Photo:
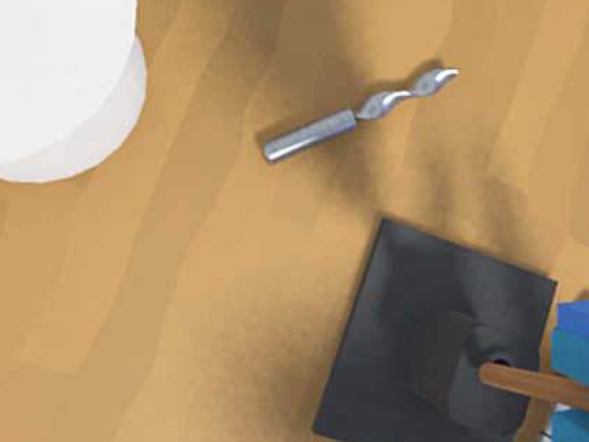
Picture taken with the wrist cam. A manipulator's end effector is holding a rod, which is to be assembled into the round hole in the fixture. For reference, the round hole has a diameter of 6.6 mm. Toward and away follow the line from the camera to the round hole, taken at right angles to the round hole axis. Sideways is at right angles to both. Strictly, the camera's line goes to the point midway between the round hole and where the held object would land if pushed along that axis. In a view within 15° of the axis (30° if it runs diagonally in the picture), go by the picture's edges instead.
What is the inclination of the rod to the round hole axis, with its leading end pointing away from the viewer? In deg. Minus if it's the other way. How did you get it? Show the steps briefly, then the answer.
Leading end at (487, 373)
30 mm back along its center line: (542, 386)
If it were straight, that would be at (545, 404)
The difference has a component of 9.5 px toward the viewer
At about 3.77 px/mm, that's 9.5 / 3.77 = 2.5 mm
Its rear end leans asin(2.5 / 30) = 5° that way, so its leading end points away from the viewer
So: 5
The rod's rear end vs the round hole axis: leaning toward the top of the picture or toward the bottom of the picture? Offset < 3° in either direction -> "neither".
Up
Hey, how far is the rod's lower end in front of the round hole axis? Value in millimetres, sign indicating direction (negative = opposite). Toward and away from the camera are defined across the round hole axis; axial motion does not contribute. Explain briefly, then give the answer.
Leading end at (487, 373), round hole at (500, 370)
Gap along the axis ≈ 1.5 mm
Pushed straight in, it lands at (484, 372)
Its miss has a component of 13.7 px toward the viewer
Scale that way ≈ 3.23 px/mm
Offset = 13.7 / 3.23 = 4.2 mm
So: 4.2
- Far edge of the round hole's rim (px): (509, 375)
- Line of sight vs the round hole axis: 31°
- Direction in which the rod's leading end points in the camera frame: [-0.25, 0.21, 0.94]
